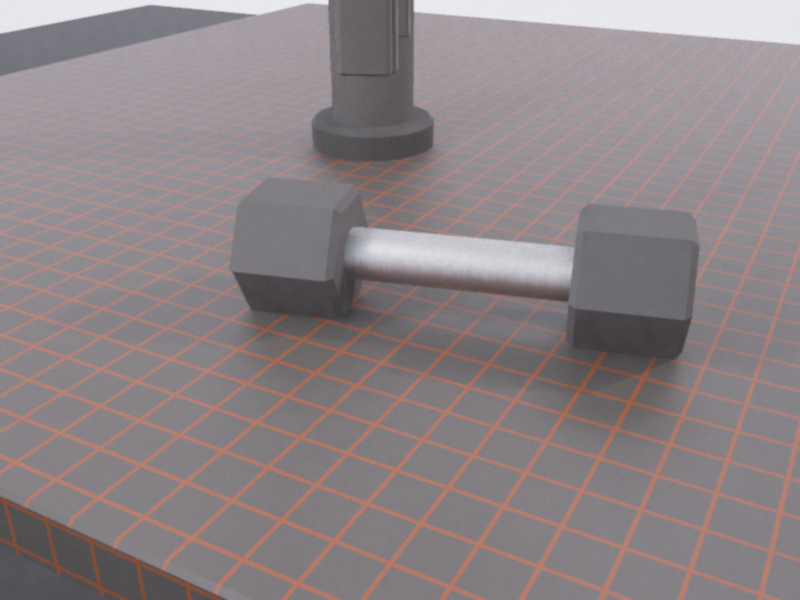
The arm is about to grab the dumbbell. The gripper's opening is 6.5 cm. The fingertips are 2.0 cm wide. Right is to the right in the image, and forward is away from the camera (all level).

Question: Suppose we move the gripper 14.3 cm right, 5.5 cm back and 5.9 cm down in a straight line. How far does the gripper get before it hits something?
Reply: All the way
